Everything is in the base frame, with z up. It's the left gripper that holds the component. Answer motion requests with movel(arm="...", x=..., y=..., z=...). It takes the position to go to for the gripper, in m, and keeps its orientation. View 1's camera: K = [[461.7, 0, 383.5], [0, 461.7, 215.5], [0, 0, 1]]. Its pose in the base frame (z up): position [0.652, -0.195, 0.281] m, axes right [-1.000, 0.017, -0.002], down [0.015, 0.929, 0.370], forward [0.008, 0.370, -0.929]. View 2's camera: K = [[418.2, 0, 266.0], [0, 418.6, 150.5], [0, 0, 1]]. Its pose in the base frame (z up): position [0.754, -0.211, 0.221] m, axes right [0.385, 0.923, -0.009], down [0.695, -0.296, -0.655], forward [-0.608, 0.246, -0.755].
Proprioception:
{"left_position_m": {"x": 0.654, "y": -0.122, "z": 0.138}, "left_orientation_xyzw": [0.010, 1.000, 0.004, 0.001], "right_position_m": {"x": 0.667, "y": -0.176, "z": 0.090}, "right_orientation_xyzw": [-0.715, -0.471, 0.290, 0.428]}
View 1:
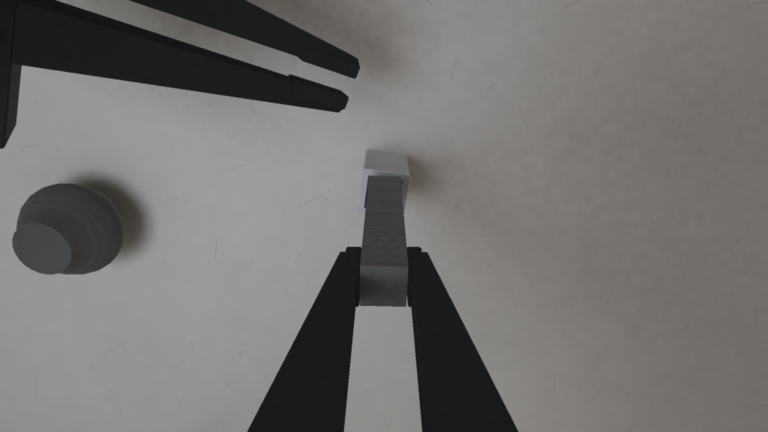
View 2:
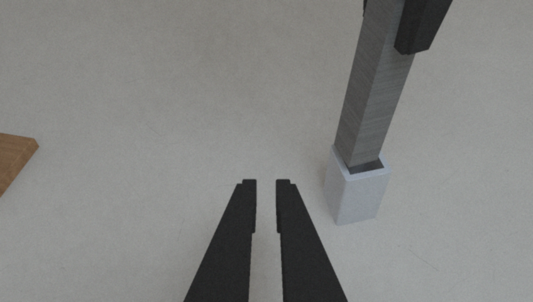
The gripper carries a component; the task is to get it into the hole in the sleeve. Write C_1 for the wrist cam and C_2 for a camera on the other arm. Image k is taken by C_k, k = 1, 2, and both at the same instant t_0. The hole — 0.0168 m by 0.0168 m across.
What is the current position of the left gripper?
{"x": 0.654, "y": -0.122, "z": 0.138}
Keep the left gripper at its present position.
movel(arm="left", x=0.654, y=-0.122, z=0.138)
